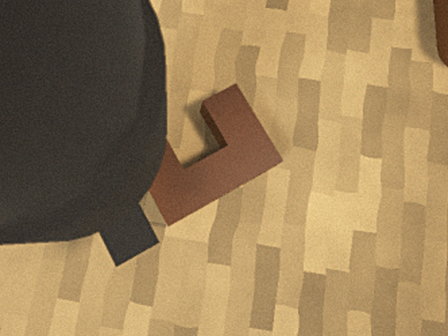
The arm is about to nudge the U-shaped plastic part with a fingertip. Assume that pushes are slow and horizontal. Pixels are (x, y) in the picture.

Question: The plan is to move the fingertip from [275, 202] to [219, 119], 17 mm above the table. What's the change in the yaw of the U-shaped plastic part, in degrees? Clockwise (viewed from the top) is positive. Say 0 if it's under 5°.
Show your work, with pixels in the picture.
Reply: In the picture, it goes mostly up.
The center of mass is at [204, 160].
The push's line passes right of the center of mass.
Pushing up, right of the center of mass, turns it counterclockwise.
Answer: -45
